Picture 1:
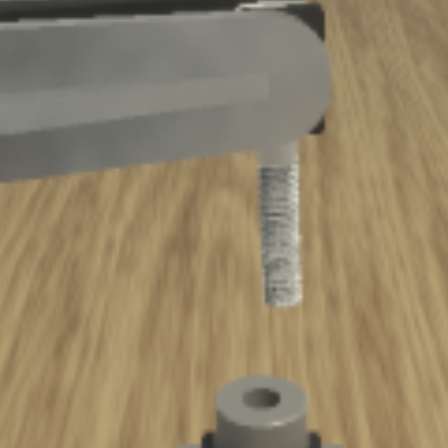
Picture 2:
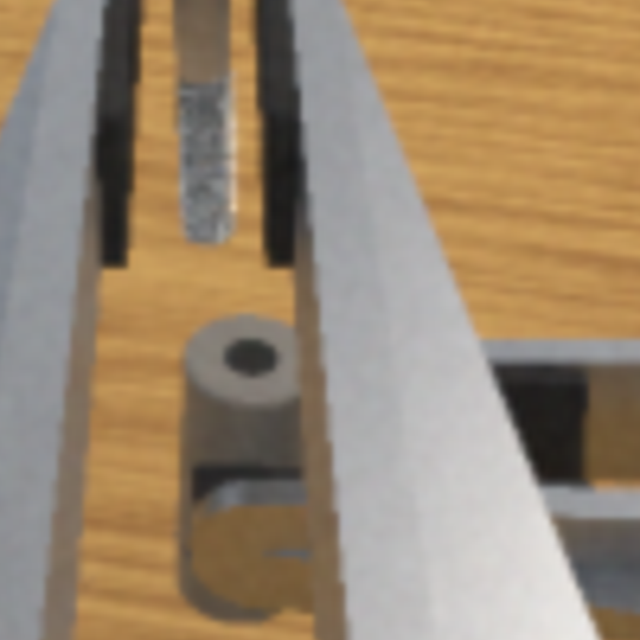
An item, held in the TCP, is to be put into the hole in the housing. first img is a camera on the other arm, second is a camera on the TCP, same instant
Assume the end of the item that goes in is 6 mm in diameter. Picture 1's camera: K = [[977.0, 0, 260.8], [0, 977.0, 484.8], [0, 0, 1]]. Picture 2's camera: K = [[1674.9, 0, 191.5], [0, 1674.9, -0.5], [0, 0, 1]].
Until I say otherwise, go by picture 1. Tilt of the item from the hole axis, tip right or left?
right
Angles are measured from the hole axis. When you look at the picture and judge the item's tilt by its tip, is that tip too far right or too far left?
The tip is too far right.
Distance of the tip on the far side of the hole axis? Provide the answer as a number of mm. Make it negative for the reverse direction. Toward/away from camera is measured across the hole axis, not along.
+5.8
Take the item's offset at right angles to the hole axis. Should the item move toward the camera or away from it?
toward
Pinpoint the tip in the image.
[281, 300]
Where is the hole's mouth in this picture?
[261, 398]
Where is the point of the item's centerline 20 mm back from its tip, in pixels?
[277, 170]
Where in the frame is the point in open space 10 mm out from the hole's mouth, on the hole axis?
[261, 343]
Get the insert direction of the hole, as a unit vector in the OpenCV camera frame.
[0.00, 0.80, 0.61]
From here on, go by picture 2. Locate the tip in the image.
[208, 230]
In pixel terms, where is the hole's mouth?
[251, 357]
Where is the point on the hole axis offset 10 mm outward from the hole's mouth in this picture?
[255, 286]
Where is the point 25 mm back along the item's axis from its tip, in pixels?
[202, 36]
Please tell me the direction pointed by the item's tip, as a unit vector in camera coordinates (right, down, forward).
[0.03, 0.85, 0.52]
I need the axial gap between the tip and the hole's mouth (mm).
14.4 mm
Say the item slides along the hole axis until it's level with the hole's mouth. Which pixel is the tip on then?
[203, 331]
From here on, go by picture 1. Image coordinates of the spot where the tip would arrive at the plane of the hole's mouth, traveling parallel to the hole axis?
[280, 379]
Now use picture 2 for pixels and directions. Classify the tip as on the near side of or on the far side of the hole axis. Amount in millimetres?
far side, 3.8 mm
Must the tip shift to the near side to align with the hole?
yes
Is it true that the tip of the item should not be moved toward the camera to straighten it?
No
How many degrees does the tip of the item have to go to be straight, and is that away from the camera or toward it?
2°, toward the camera
